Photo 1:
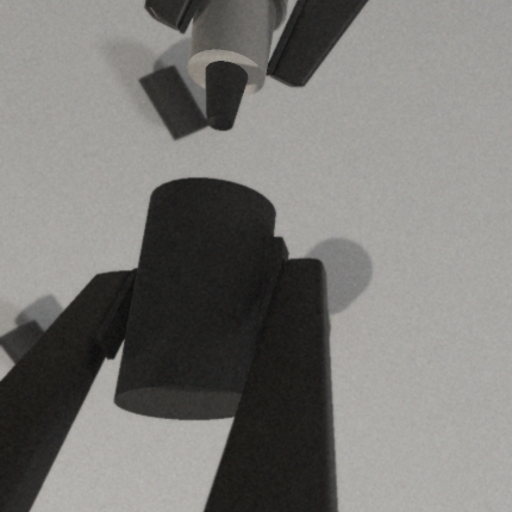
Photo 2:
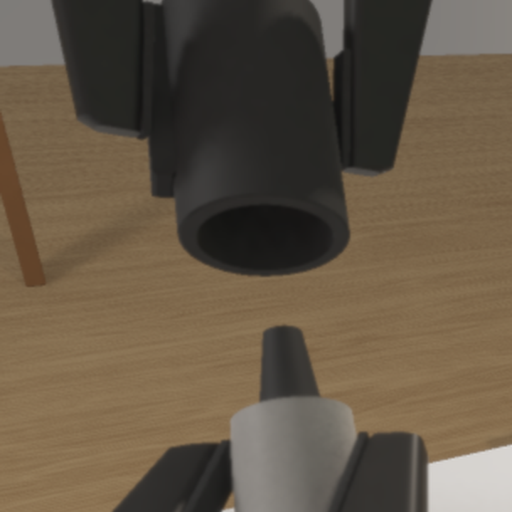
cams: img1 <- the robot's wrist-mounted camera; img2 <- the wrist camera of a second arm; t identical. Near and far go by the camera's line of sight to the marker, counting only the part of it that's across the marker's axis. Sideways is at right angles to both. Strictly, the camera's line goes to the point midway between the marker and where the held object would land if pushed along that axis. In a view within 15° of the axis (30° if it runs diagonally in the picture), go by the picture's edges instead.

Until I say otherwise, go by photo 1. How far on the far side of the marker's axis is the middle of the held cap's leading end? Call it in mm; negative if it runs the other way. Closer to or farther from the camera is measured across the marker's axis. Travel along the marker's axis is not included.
3

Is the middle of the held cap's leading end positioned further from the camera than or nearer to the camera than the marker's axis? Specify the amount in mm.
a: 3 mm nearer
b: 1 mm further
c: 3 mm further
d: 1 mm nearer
c

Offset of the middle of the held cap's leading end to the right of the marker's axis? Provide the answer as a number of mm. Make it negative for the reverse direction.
1

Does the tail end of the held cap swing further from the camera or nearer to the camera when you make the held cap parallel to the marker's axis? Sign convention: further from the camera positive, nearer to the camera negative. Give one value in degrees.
-2
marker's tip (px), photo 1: (219, 123)
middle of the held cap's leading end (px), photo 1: (215, 206)
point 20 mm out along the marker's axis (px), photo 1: (205, 226)
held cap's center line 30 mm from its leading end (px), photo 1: (190, 383)
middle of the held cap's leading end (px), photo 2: (267, 238)
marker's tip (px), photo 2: (282, 333)
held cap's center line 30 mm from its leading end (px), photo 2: (245, 40)
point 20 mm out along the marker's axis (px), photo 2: (265, 183)
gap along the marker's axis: 14 mm
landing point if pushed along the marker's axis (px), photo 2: (279, 345)
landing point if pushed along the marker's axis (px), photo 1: (224, 135)
